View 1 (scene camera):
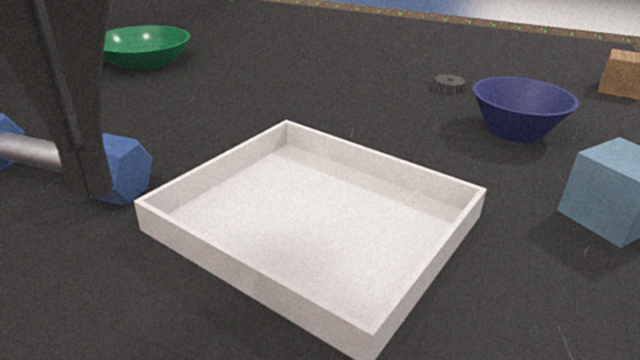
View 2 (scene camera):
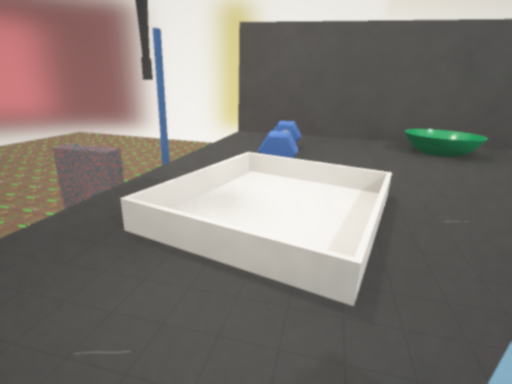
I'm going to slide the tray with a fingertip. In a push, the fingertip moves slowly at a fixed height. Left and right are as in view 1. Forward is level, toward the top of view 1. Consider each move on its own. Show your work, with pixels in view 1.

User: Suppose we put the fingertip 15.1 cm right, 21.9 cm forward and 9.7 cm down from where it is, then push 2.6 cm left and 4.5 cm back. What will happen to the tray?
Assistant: Center of mass: (315, 216)
Path: (374, 150) to (348, 175)
Looking along the push, its line passes 0.1 cm right of the center of mass.
That leaves almost no lever to turn it.
Answer: It slides along with almost no turn.

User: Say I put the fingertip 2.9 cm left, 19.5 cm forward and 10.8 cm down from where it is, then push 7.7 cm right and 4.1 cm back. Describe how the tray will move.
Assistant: Center of mass: (315, 216)
Path: (176, 170) to (255, 197)
The line of the push goes through the center of mass.
That leaves almost no lever to turn it.
Answer: It slides along with almost no turn.

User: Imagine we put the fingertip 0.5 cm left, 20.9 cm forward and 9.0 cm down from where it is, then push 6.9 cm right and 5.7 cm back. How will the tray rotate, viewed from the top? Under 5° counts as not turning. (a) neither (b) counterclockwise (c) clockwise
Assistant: Center of mass: (315, 216)
Path: (203, 145) to (274, 181)
Looking along the push, its line passes 0.2 cm right of the center of mass.
That leaves almost no lever to turn it.
Answer: a

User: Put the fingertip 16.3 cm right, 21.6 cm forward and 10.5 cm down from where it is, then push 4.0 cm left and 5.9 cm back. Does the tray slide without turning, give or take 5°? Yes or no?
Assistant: Center of mass: (315, 216)
Path: (385, 159) to (345, 193)
Looking along the push, its line passes 0.3 cm left of the center of mass.
That leaves almost no lever to turn it.
Answer: Yes

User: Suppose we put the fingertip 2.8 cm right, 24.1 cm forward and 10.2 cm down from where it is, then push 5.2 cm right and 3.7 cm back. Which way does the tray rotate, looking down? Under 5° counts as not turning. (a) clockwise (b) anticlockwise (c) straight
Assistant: Center of mass: (315, 216)
Path: (245, 141) to (297, 161)
Looking along the push, its line passes 5.2 cm left of the center of mass.
Pushing on the left turns it clockwise.
Answer: a

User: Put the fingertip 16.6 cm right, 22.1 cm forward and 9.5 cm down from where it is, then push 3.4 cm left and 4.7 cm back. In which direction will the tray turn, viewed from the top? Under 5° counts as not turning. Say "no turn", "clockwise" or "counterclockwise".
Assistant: Center of mass: (315, 216)
Path: (389, 148) to (356, 173)
The line of the push goes through the center of mass.
That leaves almost no lever to turn it.
Answer: no turn

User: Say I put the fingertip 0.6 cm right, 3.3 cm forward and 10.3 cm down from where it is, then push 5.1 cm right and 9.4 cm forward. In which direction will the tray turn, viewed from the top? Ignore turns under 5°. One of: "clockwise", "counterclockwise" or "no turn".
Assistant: Center of mass: (315, 216)
Path: (164, 301) to (263, 211)
Looking along the push, its line passes 3.6 cm left of the center of mass.
Pushing on the left turns it clockwise.
Answer: clockwise

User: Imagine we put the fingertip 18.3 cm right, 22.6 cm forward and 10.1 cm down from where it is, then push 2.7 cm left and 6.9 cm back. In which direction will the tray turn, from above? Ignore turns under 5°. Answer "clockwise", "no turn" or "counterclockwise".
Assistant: Center of mass: (315, 216)
Path: (405, 151) to (386, 190)
Looking along the push, its line passes 4.3 cm left of the center of mass.
Pushing on the left turns it clockwise.
Answer: clockwise
